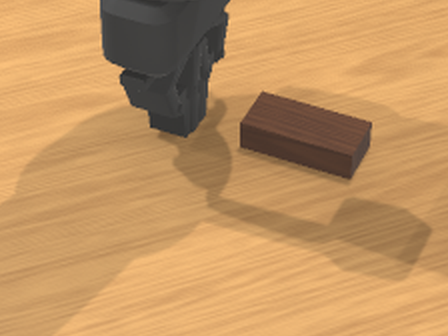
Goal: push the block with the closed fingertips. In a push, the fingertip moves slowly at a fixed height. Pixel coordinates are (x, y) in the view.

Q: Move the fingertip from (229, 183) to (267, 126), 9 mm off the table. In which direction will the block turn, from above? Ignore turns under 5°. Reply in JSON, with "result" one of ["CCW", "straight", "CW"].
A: {"result": "CW"}
